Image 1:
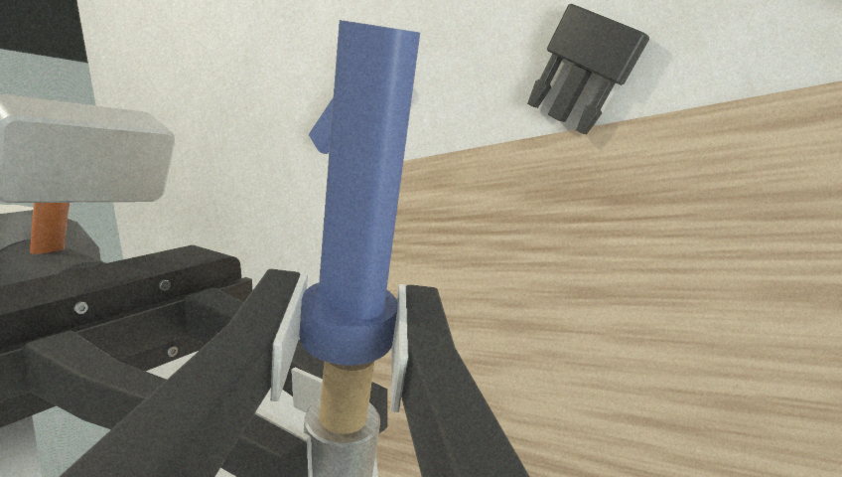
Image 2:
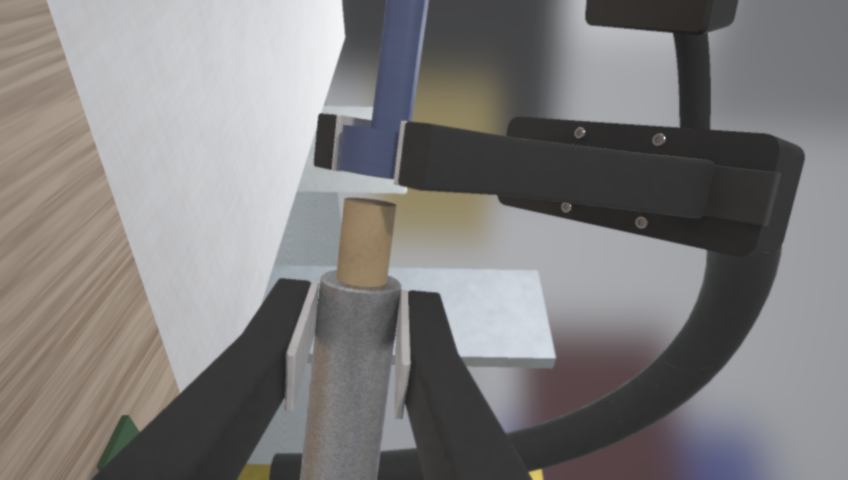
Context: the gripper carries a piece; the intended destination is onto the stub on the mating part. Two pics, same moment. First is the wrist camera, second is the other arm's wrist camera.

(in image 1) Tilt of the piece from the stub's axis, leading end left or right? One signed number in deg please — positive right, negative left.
0

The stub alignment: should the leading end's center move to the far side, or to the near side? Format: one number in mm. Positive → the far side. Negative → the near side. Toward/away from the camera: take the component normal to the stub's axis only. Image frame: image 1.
2.7

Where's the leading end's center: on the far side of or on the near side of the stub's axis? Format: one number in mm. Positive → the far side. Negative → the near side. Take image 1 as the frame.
-2.7

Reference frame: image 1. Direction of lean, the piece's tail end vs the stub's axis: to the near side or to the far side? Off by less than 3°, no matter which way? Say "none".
none

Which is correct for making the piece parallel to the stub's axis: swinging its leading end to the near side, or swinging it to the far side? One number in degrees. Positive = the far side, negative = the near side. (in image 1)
-1
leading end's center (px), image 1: (346, 337)
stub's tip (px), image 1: (350, 355)
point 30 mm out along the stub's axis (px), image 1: (361, 254)
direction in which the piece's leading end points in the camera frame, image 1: [-0.14, 0.92, 0.37]
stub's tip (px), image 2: (370, 201)
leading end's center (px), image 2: (385, 175)
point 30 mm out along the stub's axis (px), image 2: (384, 82)
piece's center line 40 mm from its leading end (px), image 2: (406, 12)
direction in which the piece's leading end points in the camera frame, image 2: [-0.14, 0.97, 0.17]
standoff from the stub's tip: 7.2 mm
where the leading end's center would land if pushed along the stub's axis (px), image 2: (382, 202)
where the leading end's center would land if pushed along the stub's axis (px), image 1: (344, 360)
